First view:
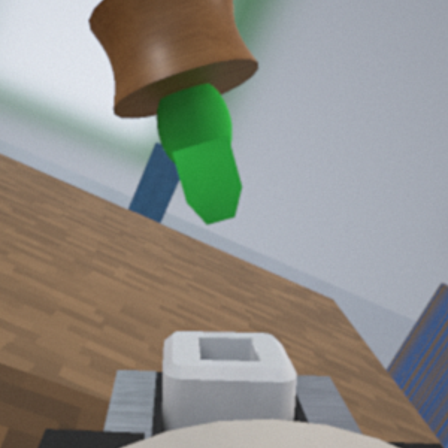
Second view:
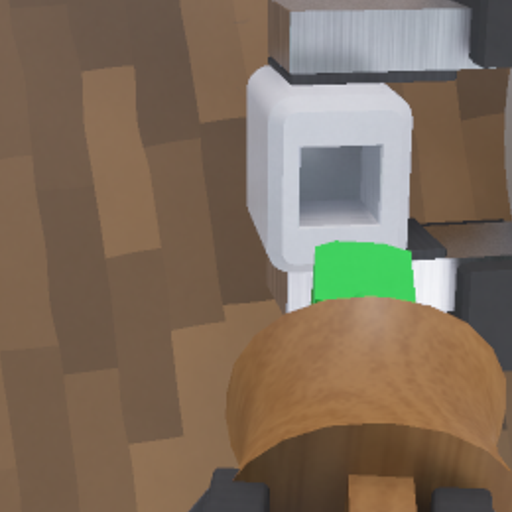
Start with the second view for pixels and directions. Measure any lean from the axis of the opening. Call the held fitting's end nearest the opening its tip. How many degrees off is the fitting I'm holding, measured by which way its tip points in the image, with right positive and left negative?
10°
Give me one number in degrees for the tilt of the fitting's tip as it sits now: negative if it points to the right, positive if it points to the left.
-10°
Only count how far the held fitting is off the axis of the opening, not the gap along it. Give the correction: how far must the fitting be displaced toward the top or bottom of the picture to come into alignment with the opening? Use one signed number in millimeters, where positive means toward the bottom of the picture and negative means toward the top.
-2.3 mm
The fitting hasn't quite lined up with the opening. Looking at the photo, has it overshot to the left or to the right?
It has overshot to the left.
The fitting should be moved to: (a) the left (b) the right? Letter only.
b
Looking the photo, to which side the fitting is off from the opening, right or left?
Left
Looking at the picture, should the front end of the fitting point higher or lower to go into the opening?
lower
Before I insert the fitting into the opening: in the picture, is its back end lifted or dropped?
Dropped
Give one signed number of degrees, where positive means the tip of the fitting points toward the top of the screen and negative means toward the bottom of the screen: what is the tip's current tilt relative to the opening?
16
